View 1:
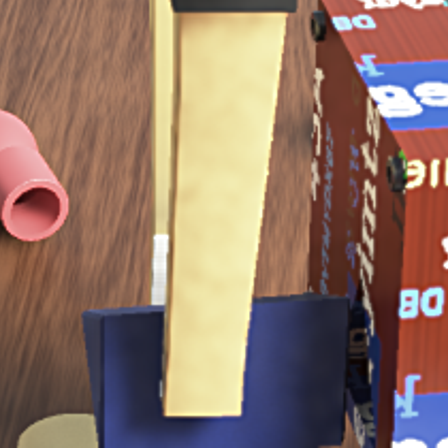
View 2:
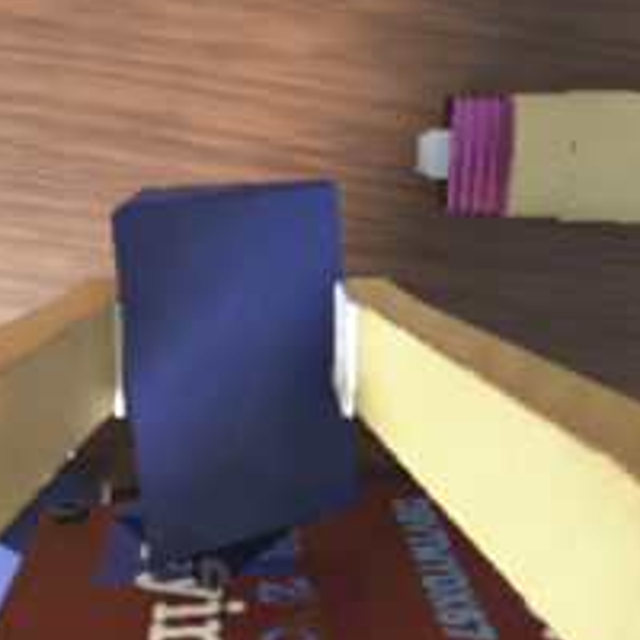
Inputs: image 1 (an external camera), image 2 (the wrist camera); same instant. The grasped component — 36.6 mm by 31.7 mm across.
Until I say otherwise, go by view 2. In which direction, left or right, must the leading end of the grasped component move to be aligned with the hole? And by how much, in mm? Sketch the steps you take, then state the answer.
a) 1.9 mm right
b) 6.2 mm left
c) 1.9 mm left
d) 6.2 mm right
Leading end at [226, 518], hole at [216, 533]
Gap along the axis ≈ 4.0 mm
Pushed straight in, it lands at [228, 541]
Its miss has a component of 11.5 px right
Scale that way ≈ 6.14 px/mm
Offset = 11.5 / 6.14 = 1.9 mm
Final answer: c
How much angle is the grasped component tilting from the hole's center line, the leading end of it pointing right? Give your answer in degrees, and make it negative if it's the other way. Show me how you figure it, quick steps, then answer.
Leading end at [226, 518]
50 mm back along its center line: [197, 207]
If it were straight, that would be at [197, 207]
The difference has a component of 0.5 px left
At about 6.63 px/mm, that's 0.5 / 6.63 = 0.1 mm
Its back end leans asin(0.1 / 50) = 0° that way
Final answer: 0
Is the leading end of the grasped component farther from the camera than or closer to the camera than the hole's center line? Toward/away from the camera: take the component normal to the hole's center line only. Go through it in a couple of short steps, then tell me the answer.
View 2: leading end at [226, 518], hole at [216, 533]
View 1: leading end at [337, 344], hole at [357, 362]
Let g be the gap along the axis, d the offset away from view 2's camera, and s the offset to the right in view 2
s ≈ 1.9 mm
In view 2 it looks 2.2 mm out along the axis: 0.92 g + 0.39 d = 2.2
In view 1 it looks -4.1 mm across the axis (down is positive): 0.87 d - 0.5 s = -4.1
Solving: g = 3.9 mm, d = -3.6 mm
Final answer: Closer
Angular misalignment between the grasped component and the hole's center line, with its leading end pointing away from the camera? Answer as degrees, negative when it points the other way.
0
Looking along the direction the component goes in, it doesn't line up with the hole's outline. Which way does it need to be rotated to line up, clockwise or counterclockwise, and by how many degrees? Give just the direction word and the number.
counterclockwise 31
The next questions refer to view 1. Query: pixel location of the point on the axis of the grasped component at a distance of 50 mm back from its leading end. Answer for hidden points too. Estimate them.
[105, 362]
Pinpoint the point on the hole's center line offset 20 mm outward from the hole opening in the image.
[265, 369]
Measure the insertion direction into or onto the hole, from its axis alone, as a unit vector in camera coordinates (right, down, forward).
[0.99, -0.05, 0.14]
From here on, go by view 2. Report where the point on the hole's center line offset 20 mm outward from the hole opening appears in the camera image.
[205, 417]
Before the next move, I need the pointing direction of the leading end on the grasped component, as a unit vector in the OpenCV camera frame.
[0.09, 0.98, 0.20]
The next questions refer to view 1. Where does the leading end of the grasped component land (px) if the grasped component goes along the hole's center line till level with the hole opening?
[356, 343]
